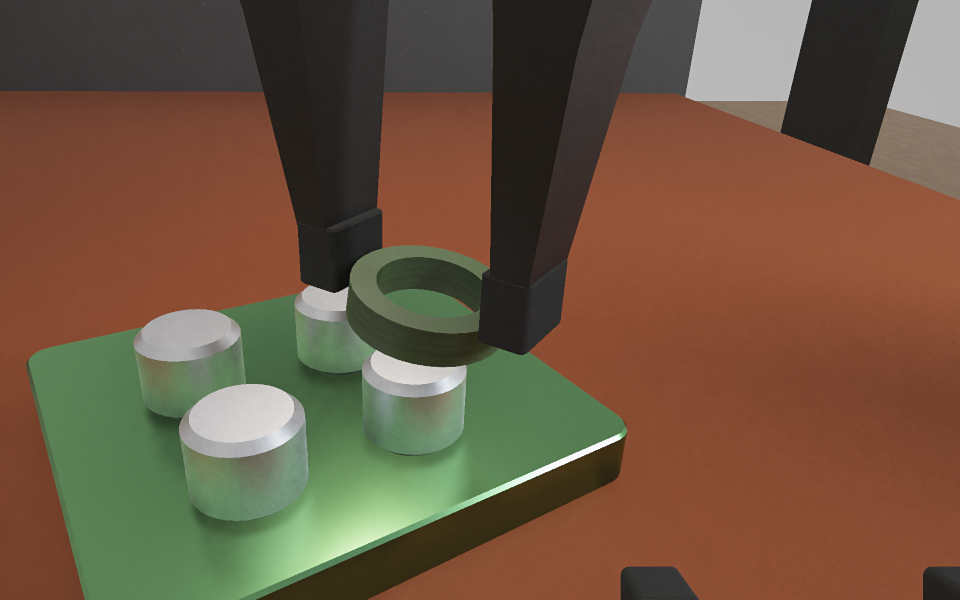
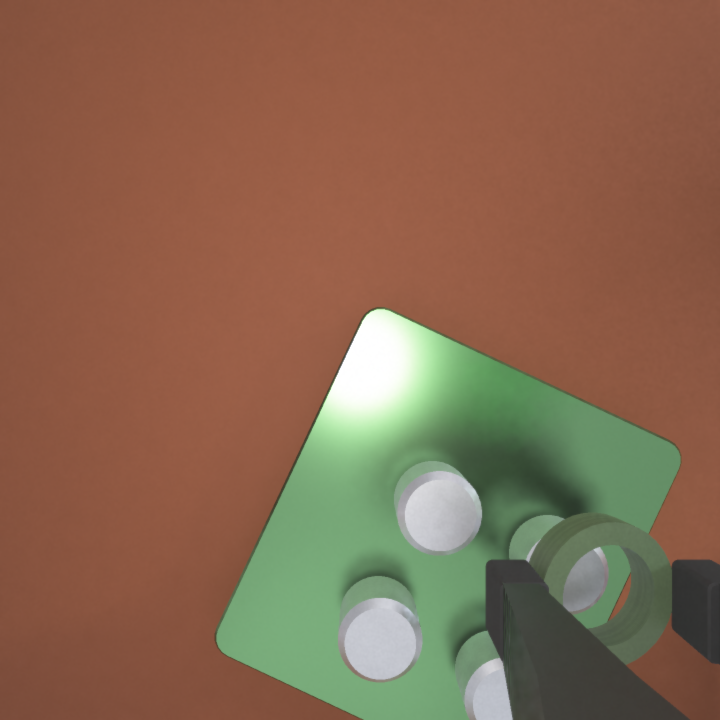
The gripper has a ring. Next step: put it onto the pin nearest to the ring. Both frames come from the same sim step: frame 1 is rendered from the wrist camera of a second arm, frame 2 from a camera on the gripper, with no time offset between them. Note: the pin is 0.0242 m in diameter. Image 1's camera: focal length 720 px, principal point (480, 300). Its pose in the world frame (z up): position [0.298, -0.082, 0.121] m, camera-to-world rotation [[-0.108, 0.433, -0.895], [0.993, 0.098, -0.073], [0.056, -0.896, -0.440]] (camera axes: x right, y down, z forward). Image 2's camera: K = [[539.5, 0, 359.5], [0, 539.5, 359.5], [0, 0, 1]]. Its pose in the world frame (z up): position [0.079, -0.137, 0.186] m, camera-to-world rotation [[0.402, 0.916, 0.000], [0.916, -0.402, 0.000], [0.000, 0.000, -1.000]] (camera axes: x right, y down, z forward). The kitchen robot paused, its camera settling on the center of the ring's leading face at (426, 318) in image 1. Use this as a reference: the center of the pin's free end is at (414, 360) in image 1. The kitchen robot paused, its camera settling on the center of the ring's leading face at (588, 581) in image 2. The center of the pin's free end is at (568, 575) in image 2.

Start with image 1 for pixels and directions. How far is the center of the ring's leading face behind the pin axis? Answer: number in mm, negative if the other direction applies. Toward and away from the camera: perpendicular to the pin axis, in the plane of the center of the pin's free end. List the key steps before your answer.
Image 1: leading end at (426, 318), pin at (414, 360)
Image 2: leading end at (588, 581), pin at (568, 575)
Let g be the gap along the axis, d the offset away from image 1's camera, and s the offset to the right in image 1
s ≈ 2.5 mm
In image 1 it looks 9.5 mm out along the axis: 0.86 g + 0.52 d = 9.5
In image 2 it looks 4.0 mm out along the axis: 0.49 g - 0.86 d + 0.16 s = 4.0
Solving: g = 10.1 mm, d = 1.6 mm
Answer: +1.6
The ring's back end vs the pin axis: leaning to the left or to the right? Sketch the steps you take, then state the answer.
Leading end at (426, 318)
10 mm back along its center line: (433, 280)
If it were straight, that would be at (427, 278)
The difference has a component of 6.3 px to the right
At about 4.57 px/mm, that's 6.3 / 4.57 = 1.4 mm
Its back end leans asin(1.4 / 10) = 8° that way, so its leading end points to the left
Answer: right
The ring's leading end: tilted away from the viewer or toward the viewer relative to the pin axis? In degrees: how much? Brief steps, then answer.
If it were straight, the ring would be seen about 62° from end-on
It's seen about 57° from end-on
Its back end leans 62 - 57 = 5° toward the viewer, so its leading end points away from the viewer
Answer: away, 5°
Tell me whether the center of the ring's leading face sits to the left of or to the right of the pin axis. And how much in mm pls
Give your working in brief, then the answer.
Leading end at (426, 318), pin at (414, 360)
Gap along the axis ≈ 10.1 mm
Pushed straight on, it lands at (425, 357)
Its miss has a component of 10.7 px to the right
Scale that way ≈ 4.34 px/mm
Offset = 10.7 / 4.34 = 2.5 mm
Answer: right, 2.5 mm
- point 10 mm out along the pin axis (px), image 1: (415, 322)
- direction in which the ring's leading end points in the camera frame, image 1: [-0.20, 0.84, 0.51]
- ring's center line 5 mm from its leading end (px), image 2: (600, 589)
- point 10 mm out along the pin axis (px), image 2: (583, 590)
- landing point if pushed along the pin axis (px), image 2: (573, 566)
